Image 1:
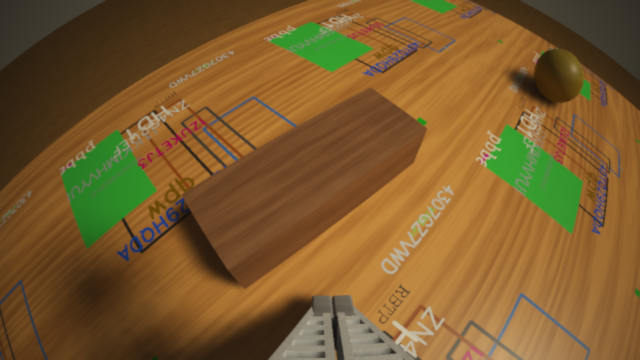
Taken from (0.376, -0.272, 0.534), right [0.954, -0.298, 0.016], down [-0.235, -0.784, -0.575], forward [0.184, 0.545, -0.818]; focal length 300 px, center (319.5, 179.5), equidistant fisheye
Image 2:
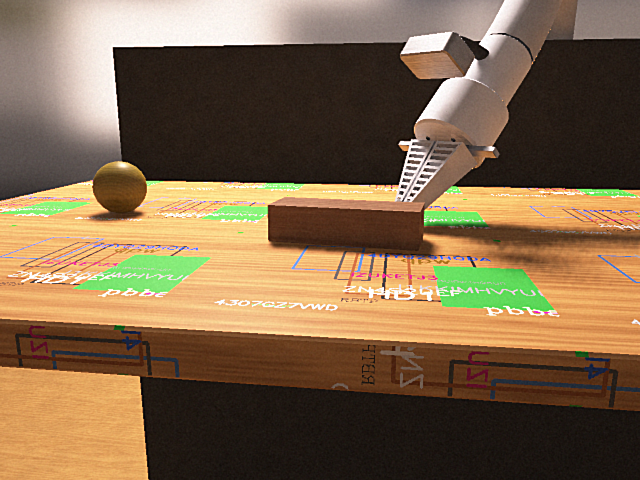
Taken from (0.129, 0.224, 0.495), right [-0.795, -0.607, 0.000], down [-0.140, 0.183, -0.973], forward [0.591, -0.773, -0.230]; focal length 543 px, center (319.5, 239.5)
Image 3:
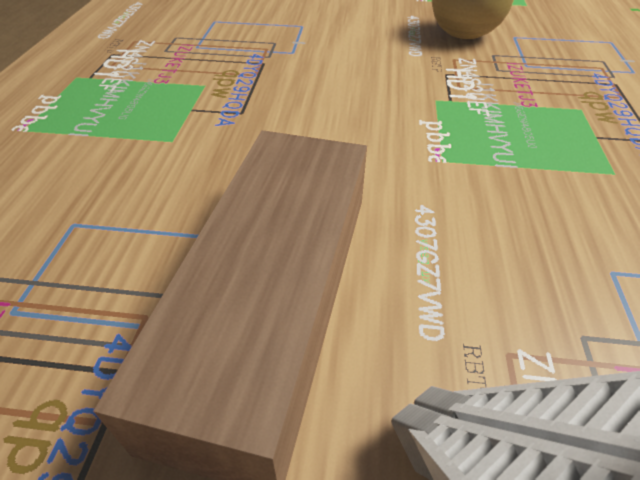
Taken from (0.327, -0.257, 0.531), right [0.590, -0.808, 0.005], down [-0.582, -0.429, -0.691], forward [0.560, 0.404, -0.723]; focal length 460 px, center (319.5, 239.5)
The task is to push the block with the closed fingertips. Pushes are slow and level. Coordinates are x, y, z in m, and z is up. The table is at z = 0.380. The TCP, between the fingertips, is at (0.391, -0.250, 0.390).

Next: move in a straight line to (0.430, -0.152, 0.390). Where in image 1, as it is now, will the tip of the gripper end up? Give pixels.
(339, 143)

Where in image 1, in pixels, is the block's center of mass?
(314, 176)

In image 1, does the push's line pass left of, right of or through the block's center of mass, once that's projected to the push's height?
Right of it

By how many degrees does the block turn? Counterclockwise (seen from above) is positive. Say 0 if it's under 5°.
19
